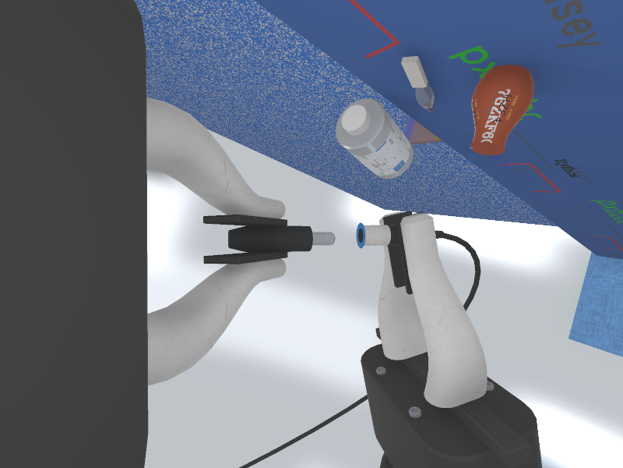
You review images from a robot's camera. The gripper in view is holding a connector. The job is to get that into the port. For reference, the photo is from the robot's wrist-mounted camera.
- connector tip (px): (333,238)
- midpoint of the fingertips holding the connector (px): (273,238)
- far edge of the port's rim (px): (358,235)
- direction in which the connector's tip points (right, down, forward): [0.95, 0.00, 0.32]
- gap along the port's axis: 12.6 mm
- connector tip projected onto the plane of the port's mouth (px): (361,238)
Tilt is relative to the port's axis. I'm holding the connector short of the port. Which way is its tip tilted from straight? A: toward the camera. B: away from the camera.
B
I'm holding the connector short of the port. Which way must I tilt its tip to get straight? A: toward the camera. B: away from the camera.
A
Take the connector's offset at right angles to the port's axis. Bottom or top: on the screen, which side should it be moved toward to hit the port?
top
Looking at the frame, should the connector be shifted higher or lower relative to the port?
Higher
